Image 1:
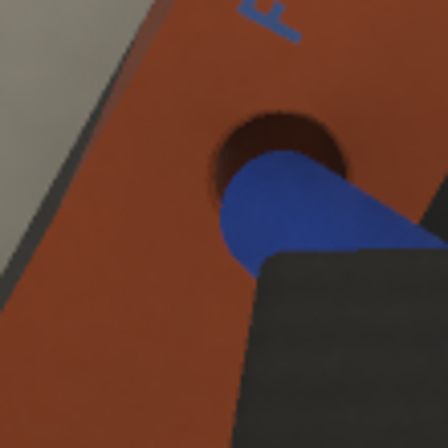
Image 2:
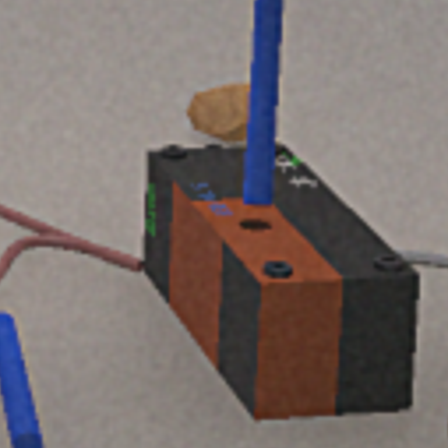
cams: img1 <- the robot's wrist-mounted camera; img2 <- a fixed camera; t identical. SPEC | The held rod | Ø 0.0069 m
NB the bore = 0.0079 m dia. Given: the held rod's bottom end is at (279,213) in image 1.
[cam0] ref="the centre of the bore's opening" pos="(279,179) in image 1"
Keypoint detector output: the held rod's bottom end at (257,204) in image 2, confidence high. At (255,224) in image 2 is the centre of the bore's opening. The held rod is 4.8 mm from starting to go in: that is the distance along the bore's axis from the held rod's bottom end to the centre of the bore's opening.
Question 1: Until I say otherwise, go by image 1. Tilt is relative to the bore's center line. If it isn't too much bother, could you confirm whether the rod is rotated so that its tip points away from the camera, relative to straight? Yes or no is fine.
Yes

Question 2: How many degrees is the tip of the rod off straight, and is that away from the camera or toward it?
20.5°, away from the camera
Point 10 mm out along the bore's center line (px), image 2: (257,184)
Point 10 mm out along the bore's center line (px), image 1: (258,258)

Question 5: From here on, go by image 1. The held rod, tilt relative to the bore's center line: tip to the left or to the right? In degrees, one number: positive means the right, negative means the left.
-12.8

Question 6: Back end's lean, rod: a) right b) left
a
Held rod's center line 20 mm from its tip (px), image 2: (262,120)
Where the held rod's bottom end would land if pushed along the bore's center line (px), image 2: (256,223)
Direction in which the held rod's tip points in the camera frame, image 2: [-0.08, 0.98, -0.19]

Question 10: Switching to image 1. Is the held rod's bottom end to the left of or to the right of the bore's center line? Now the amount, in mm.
0.5 mm right
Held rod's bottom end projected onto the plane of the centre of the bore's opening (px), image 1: (289,177)
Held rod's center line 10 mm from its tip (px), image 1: (315,240)
